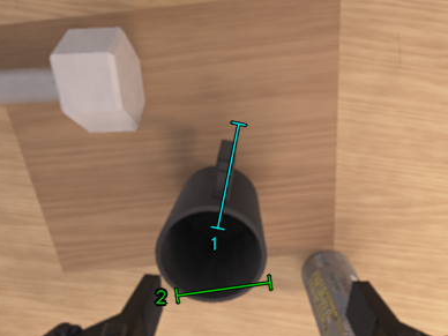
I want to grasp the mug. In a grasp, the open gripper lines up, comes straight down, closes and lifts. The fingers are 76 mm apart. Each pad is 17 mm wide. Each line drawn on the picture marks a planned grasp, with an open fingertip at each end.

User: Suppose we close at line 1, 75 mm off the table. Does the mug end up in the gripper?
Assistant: Yes
